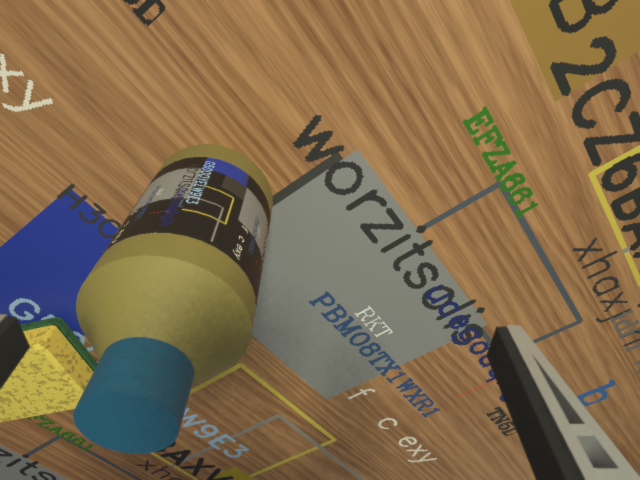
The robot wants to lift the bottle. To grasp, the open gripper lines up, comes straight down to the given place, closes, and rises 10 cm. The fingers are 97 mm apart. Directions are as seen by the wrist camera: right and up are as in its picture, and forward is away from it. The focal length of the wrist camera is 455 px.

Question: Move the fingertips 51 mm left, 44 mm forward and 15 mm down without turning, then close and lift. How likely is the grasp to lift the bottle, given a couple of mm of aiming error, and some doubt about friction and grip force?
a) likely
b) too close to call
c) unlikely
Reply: a
